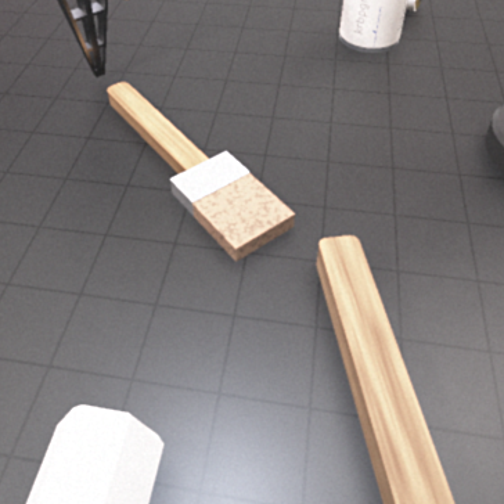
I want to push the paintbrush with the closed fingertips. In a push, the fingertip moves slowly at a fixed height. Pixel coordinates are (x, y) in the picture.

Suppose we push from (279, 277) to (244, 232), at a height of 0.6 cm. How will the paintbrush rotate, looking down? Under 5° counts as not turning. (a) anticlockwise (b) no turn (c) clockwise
b
